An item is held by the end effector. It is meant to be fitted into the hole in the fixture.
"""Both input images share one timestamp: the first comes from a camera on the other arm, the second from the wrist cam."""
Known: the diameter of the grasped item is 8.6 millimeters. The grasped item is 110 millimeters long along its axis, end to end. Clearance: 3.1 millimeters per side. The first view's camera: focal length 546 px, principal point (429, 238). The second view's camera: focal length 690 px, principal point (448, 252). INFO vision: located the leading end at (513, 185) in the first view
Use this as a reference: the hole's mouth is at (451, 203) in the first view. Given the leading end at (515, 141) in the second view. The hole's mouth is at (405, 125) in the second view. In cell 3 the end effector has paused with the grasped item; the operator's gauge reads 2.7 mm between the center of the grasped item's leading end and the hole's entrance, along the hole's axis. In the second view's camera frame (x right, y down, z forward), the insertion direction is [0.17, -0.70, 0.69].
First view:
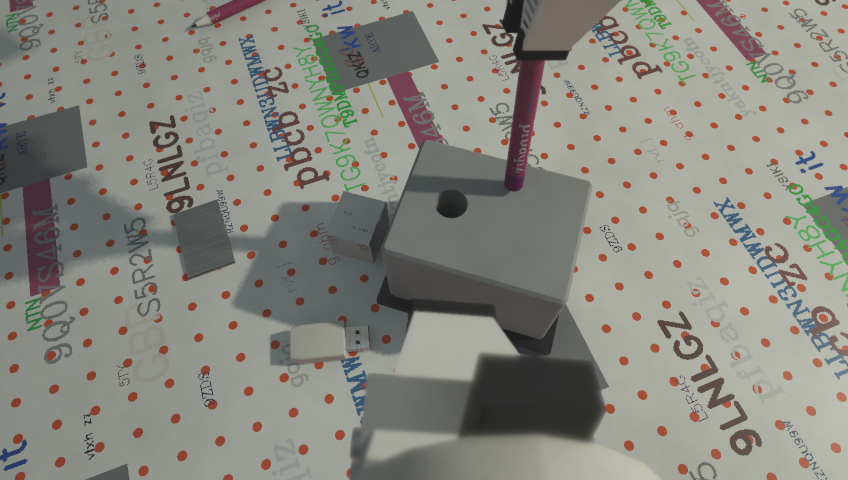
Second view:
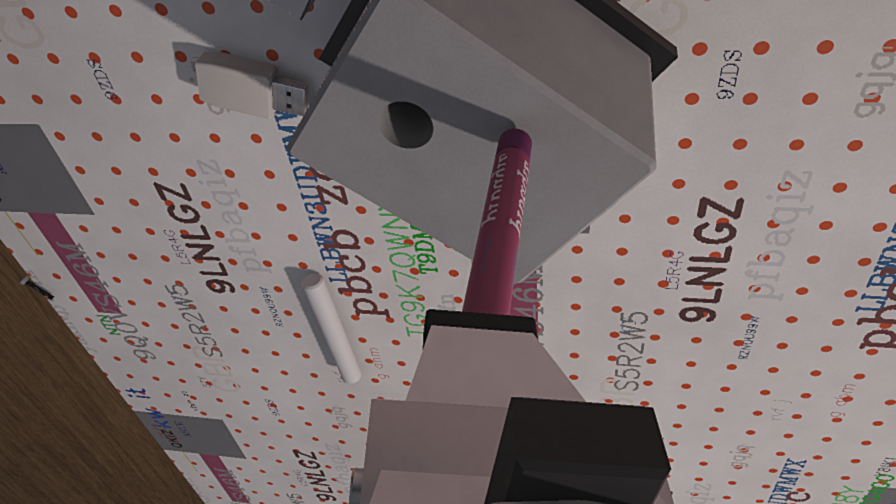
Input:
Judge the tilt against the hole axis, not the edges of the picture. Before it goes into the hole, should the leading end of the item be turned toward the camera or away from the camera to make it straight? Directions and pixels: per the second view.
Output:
toward
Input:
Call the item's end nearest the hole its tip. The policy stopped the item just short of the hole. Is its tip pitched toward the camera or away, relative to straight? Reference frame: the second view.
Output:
Its tip is pitched away from the camera.
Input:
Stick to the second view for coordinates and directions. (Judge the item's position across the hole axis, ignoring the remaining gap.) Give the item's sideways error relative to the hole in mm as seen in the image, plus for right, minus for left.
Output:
+29 mm
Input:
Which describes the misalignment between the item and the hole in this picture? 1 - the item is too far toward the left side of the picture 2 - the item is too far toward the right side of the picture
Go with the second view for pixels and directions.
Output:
2
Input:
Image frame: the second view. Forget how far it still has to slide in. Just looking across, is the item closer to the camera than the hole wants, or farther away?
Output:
closer
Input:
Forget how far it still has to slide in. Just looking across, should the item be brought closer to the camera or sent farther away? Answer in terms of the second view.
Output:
farther away
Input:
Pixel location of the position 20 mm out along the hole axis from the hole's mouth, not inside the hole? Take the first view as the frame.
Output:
(452, 180)
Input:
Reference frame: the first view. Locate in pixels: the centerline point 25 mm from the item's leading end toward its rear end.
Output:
(519, 147)
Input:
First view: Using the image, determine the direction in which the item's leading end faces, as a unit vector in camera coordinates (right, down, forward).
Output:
[0.03, 0.56, 0.83]
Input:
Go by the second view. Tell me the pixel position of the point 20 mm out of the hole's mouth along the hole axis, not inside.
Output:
(387, 172)
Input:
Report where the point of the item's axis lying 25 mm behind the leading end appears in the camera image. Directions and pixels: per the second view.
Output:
(506, 194)
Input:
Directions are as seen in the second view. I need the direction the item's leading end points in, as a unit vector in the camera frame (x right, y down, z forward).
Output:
[0.16, -0.60, 0.79]
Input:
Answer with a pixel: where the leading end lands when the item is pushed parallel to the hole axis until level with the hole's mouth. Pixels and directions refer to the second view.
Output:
(516, 135)
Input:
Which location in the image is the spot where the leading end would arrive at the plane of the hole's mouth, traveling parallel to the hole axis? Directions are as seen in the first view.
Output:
(512, 188)
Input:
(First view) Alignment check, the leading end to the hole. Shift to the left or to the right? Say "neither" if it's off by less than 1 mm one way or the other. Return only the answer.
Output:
left
